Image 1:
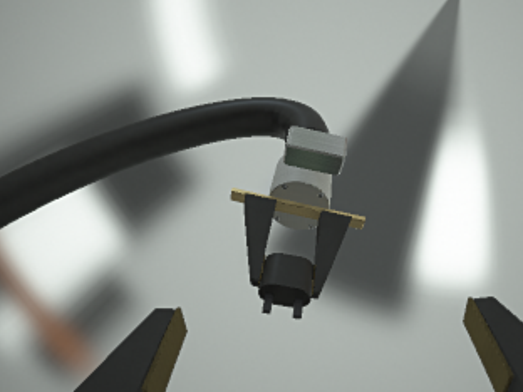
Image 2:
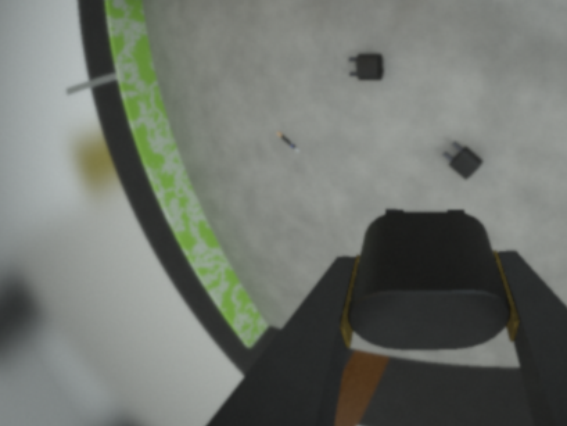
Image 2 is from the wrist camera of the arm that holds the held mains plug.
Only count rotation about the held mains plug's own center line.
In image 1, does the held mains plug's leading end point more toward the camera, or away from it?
toward
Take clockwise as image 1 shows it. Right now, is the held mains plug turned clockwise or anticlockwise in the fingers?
anticlockwise
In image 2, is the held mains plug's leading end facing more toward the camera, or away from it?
away
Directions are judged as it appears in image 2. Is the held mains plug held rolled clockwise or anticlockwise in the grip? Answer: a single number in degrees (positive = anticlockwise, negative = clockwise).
-3
